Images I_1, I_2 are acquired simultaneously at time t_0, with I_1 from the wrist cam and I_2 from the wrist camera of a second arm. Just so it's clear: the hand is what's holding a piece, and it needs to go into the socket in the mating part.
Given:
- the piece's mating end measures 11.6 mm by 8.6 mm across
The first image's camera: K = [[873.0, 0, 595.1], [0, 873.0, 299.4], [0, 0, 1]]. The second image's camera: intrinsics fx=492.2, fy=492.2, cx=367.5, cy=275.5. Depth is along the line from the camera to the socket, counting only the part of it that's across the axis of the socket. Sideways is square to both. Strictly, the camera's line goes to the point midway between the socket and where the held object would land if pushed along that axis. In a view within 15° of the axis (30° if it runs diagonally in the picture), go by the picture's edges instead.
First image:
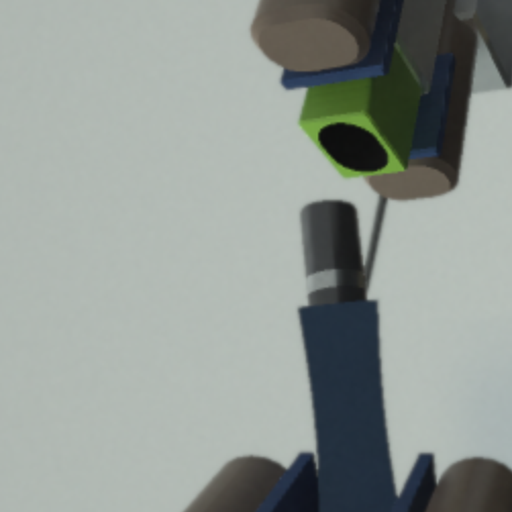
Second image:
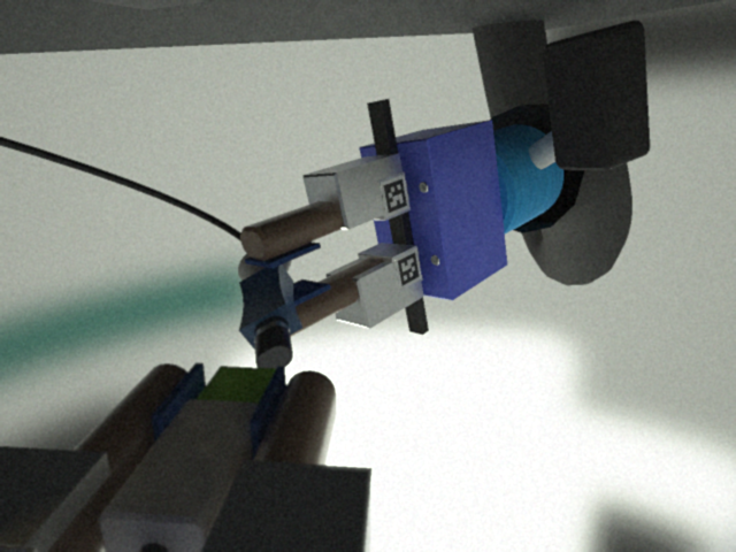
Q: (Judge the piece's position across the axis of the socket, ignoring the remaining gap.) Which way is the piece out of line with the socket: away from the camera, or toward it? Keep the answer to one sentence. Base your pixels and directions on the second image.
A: It is out of line toward the camera.
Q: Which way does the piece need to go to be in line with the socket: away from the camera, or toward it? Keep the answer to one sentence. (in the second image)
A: It needs to go away from the camera.
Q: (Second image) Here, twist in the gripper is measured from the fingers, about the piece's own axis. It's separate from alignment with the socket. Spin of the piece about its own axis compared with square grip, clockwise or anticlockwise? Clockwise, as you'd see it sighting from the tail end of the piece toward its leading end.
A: clockwise
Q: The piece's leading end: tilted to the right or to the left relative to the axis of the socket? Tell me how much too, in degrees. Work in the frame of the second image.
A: 19° right
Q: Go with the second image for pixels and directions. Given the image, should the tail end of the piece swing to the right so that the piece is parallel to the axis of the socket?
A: yes
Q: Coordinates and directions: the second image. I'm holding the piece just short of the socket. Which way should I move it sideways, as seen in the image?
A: Left.
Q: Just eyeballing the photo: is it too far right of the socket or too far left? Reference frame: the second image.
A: It's too far right.
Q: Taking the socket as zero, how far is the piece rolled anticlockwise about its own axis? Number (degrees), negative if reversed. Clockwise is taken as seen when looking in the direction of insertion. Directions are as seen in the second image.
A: -28
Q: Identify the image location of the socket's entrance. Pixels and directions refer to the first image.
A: (354, 148)
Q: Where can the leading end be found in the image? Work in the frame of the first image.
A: (328, 213)
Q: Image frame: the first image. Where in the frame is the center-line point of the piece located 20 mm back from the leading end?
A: (341, 337)
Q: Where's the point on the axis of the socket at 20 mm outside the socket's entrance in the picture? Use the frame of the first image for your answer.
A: (331, 250)
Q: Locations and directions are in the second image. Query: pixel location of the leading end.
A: (274, 360)
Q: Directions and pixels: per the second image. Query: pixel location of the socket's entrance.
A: (249, 387)
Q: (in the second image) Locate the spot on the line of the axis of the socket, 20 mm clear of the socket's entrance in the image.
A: (269, 352)
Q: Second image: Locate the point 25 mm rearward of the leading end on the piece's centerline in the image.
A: (270, 316)
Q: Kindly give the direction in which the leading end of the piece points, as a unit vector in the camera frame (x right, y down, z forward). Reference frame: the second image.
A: [0.23, 0.44, -0.87]
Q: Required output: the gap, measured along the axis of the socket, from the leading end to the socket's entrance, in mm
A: 15.0
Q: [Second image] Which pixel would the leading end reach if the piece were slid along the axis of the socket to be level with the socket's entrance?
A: (260, 387)
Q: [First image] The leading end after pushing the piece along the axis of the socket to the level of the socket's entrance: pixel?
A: (346, 137)
